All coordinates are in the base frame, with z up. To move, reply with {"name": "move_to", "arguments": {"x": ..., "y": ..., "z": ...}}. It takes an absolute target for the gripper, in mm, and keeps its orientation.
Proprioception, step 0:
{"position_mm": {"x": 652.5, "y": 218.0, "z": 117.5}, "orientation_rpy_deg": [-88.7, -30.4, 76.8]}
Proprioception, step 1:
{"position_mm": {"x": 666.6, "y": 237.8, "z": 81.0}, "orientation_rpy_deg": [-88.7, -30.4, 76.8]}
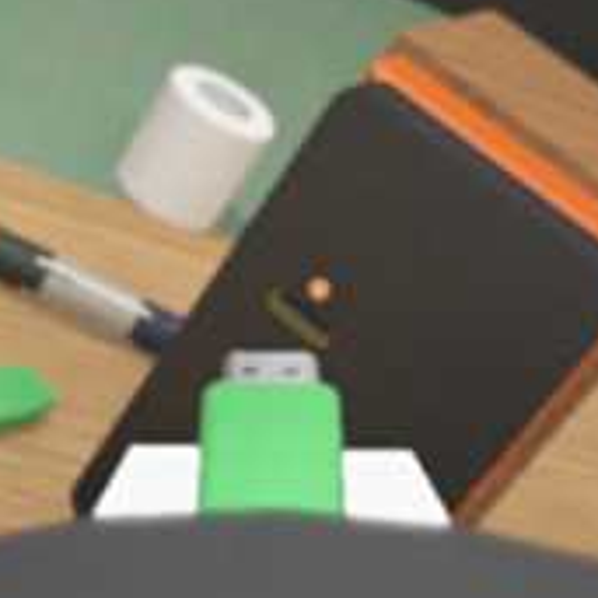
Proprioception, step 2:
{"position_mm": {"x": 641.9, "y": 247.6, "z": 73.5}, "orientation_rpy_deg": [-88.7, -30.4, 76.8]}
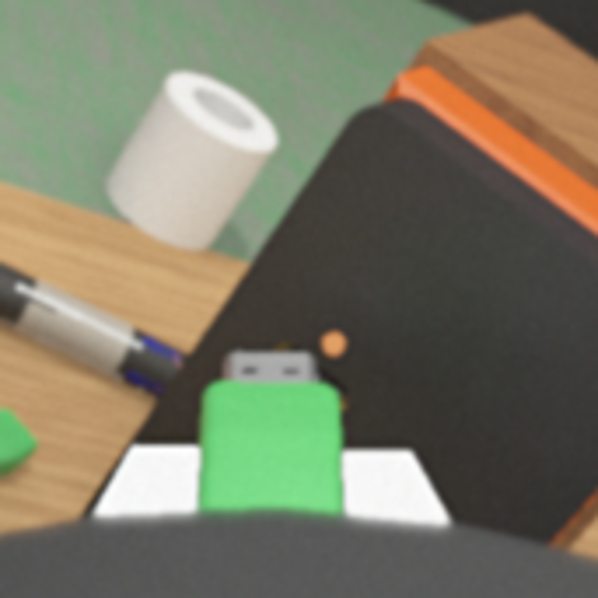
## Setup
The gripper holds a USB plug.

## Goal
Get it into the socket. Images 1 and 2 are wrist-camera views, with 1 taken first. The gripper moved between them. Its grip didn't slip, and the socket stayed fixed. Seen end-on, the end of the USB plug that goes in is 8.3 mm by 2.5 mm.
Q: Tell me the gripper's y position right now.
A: 247.6
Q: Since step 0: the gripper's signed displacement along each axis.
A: {"x": -10.6, "y": 29.6, "z": -44.0}
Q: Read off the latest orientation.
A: [-88.7, -30.4, 76.8]
